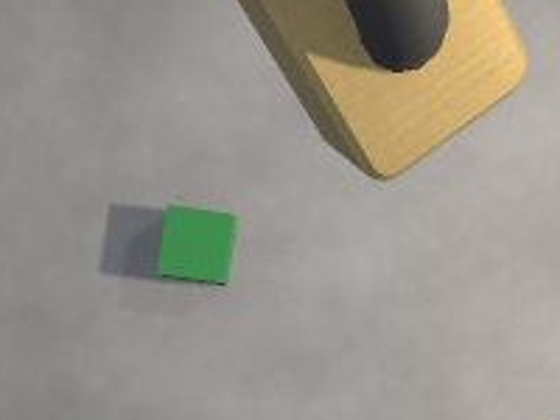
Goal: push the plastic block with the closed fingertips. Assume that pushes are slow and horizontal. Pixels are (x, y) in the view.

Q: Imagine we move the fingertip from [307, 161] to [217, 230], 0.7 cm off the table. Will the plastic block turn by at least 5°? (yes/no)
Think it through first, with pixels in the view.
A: In the view, it goes mostly left.
The center of mass is at [198, 246].
The push's line passes through the center of mass.
Pushing left, through the center of mass, slides it with almost no turn.
Answer: no
